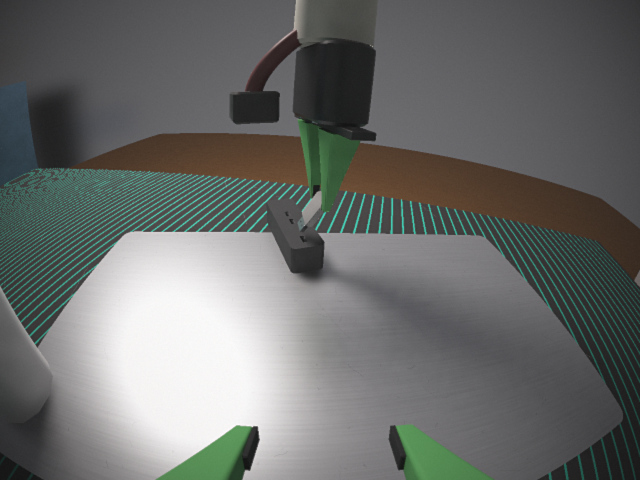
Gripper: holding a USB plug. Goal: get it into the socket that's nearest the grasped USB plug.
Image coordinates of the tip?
(300, 227)
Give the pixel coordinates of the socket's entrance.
(303, 238)
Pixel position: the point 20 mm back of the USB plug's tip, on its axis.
(310, 214)
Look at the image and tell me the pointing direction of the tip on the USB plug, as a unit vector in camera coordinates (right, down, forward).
[-0.54, 0.61, 0.58]
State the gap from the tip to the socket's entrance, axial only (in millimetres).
8.9
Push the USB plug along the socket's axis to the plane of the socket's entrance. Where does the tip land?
(300, 235)
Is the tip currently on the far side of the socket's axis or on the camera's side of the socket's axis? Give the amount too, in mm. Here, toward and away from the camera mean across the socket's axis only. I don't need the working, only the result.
7.0 mm to the far side
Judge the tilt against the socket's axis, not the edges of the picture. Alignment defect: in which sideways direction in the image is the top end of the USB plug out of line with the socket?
Right
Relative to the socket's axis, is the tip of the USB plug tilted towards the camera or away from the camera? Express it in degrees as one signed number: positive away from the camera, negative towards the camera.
14
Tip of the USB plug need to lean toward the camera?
Yes
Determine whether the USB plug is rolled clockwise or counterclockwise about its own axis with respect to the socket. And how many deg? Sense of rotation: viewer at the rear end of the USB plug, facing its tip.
Can't tell exactly from this view: probably between 33° clockwise and 6° counterclockwise. I'd look again from closer, or from another side.
